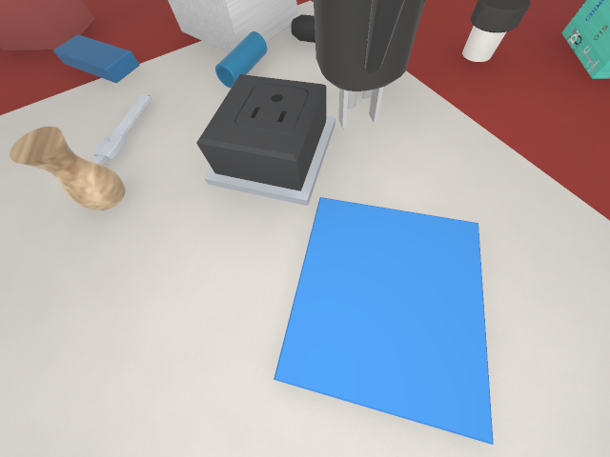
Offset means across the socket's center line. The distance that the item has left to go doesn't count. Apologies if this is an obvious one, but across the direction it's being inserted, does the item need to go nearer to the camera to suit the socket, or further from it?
further

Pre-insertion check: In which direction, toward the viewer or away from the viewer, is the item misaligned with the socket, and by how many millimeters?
Toward the viewer, 9.6 mm

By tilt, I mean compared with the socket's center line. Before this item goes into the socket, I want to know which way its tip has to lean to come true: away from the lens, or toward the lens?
Away from the lens

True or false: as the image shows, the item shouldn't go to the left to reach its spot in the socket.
False

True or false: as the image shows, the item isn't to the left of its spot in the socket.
True

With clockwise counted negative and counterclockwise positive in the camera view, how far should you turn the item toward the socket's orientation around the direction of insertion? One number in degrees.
-26°

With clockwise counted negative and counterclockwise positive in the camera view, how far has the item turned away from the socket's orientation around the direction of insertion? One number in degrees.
+26°
